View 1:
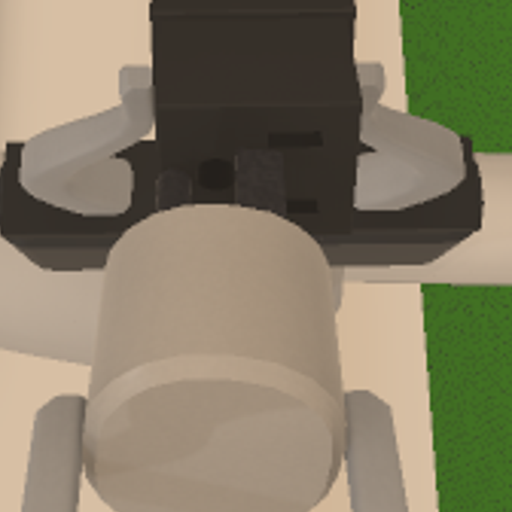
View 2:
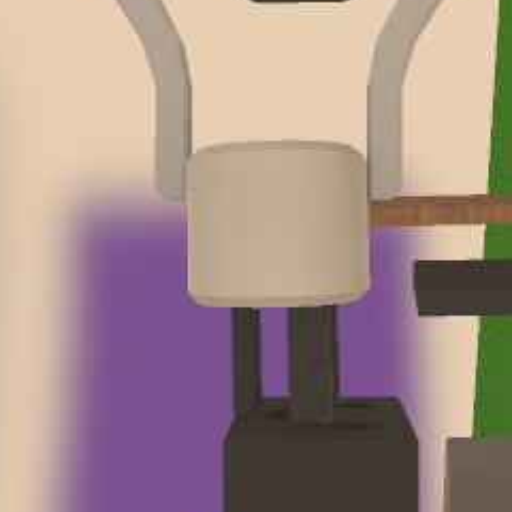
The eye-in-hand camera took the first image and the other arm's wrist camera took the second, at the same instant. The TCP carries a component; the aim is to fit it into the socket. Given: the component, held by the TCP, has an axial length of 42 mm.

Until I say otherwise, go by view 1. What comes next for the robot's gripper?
Twist the component 7° anticlockwise, as seen from its back end. Shift the component 5.9 mm to the right and 1.0 mm toward the viewer. Then guide it straight in.
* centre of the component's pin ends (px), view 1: [216, 183]
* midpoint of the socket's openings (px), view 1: [258, 174]
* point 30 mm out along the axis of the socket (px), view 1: [270, 362]
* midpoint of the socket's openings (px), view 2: [320, 414]
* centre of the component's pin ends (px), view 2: [284, 414]
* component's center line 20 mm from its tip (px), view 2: [281, 287]
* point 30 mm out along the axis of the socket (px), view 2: [320, 226]
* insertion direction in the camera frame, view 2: [0.00, 1.00, -0.04]
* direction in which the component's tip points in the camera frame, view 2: [0.02, 1.00, -0.06]
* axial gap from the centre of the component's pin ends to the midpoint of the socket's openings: 0.4 mm
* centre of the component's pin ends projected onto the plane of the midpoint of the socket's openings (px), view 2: [284, 416]
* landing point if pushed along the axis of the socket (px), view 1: [216, 181]
